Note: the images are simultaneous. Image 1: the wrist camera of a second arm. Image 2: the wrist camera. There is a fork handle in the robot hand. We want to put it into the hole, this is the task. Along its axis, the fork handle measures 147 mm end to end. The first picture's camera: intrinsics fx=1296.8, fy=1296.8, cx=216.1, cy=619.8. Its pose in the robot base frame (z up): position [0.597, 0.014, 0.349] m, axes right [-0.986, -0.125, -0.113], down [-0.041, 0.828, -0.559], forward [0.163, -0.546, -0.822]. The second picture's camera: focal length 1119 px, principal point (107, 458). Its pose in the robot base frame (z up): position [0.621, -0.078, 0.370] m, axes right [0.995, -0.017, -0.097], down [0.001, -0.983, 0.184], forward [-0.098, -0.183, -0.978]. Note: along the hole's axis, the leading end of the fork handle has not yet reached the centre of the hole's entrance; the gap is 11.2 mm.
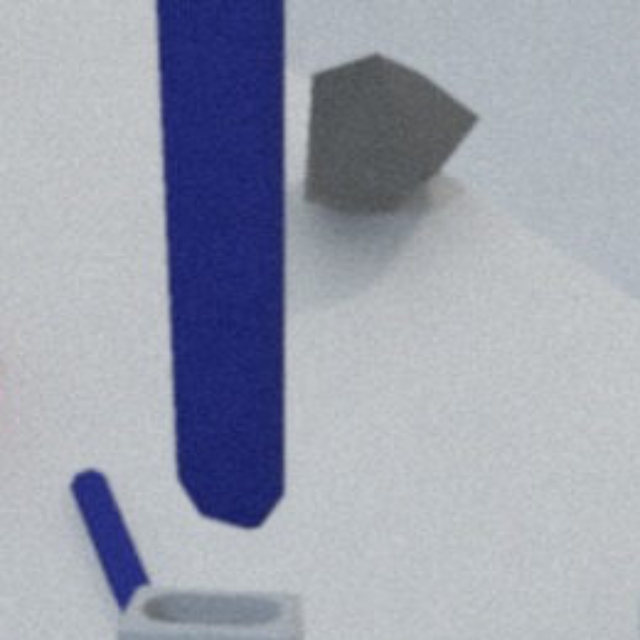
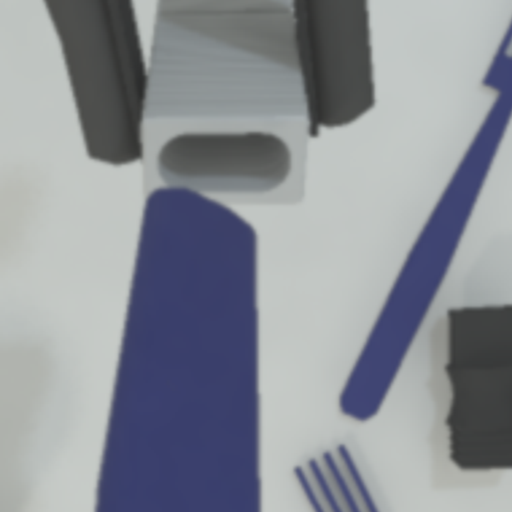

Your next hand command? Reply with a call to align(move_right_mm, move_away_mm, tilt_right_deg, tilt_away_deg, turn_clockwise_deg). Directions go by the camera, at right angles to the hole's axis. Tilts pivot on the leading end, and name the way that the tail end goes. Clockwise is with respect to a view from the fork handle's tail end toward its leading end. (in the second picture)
align(2.6, -0.1, 1, 3, -26)
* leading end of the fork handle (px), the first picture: (230, 518)
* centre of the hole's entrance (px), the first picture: (211, 609)
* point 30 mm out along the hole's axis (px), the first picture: (200, 350)
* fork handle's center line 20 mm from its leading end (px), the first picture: (226, 341)
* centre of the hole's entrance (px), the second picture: (224, 163)
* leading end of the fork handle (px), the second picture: (201, 208)
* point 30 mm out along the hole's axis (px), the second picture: (225, 294)
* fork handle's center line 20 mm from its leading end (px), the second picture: (195, 293)
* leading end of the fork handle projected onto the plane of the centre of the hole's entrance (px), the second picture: (202, 164)
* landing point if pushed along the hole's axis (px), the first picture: (233, 609)
